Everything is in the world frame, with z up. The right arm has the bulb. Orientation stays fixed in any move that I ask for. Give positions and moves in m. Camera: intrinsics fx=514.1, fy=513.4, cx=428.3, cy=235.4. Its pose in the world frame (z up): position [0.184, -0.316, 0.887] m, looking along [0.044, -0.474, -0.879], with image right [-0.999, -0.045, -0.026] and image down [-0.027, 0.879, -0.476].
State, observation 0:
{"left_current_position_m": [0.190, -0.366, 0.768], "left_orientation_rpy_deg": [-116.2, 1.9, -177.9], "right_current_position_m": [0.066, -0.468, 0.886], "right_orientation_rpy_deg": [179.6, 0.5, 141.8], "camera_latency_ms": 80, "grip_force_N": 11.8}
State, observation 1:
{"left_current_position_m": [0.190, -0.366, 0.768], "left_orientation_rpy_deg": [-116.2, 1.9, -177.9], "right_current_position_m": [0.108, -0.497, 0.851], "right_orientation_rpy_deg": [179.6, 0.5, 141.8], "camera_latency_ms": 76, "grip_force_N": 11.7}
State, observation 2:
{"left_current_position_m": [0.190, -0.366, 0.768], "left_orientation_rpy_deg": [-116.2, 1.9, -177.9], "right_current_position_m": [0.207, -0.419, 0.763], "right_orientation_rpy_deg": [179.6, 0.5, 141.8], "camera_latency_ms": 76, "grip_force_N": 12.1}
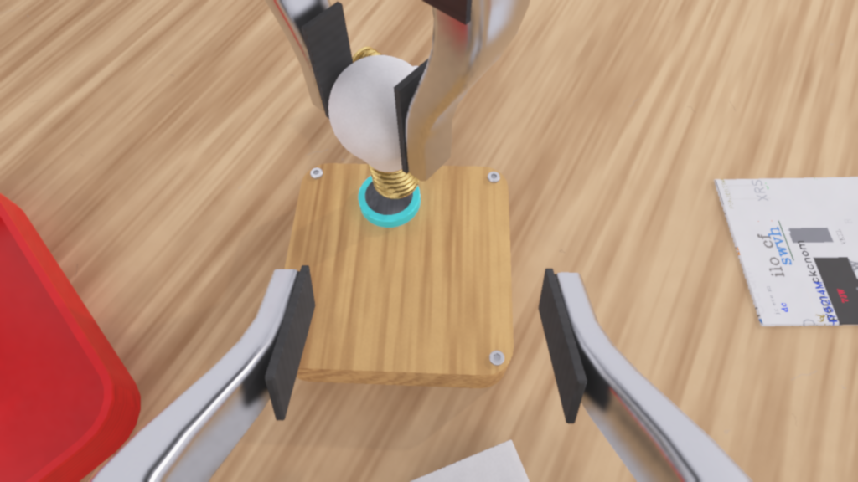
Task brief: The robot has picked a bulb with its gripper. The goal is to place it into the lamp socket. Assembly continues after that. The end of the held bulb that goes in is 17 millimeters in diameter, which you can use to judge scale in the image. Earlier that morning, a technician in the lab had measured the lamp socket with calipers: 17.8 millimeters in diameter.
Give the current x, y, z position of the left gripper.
[0.190, -0.366, 0.768]
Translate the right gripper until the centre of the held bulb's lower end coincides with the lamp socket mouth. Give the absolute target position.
[0.210, -0.417, 0.756]
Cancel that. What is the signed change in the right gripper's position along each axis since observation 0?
[0.141, 0.049, -0.123]
